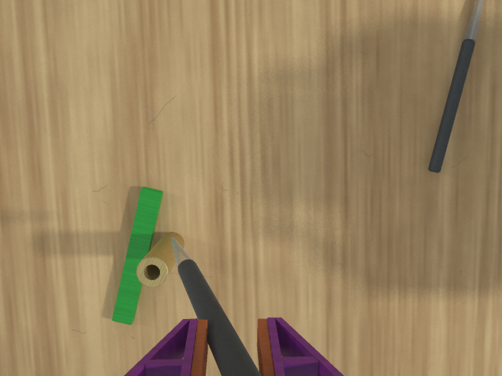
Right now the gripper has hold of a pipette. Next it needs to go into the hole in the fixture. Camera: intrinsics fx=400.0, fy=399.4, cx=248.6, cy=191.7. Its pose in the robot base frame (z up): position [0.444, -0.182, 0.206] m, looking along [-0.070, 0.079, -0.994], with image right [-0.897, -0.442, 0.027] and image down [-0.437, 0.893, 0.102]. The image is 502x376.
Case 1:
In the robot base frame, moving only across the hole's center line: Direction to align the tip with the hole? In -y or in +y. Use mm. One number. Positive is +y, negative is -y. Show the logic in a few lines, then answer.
Move right ≈ -9.3 mm, along [-0.90, -0.44, 0.00]
Move down in the image ≈ 15.3 mm, along [-0.44, 0.90, 0.00]
y: -9.3 × -0.44 + 15.3 × 0.9 = 17.9 mm
=> +17.9

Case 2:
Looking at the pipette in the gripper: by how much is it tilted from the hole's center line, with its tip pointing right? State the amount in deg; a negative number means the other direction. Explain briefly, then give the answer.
Tip at (172, 238)
50 mm back along its center line: (192, 277)
If it were straight, that would be at (146, 273)
The difference has a component of 44.5 px right
At about 3.19 px/mm, that's 44.5 / 3.19 = 13.9 mm
Its rear end leans asin(13.9 / 50) = 16° that way, so its tip points left
=> -16

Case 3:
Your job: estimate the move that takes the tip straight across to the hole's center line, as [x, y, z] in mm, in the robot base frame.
[1.6, 17.8, 0.0]

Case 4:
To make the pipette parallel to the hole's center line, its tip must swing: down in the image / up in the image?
down

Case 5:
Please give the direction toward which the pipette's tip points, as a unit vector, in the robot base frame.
[0.27, 0.08, -0.96]

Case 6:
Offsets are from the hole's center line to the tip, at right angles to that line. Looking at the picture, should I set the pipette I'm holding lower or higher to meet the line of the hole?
lower

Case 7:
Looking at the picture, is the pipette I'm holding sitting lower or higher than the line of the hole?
higher

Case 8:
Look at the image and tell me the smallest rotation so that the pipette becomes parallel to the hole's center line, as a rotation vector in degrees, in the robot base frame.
[-5, 16, 0]

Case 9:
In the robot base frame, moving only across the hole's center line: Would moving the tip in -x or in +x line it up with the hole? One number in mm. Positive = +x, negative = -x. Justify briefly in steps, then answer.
Move right ≈ -9.3 mm, along [-0.90, -0.44, 0.00]
Move down in the image ≈ 15.3 mm, along [-0.44, 0.90, 0.00]
x: -9.3 × -0.9 + 15.3 × -0.44 = 1.6 mm
=> +1.6
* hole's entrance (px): (152, 272)
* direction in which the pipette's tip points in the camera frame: [-0.31, -0.14, 0.94]
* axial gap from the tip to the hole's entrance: 0.3 mm
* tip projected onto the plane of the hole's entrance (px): (172, 238)
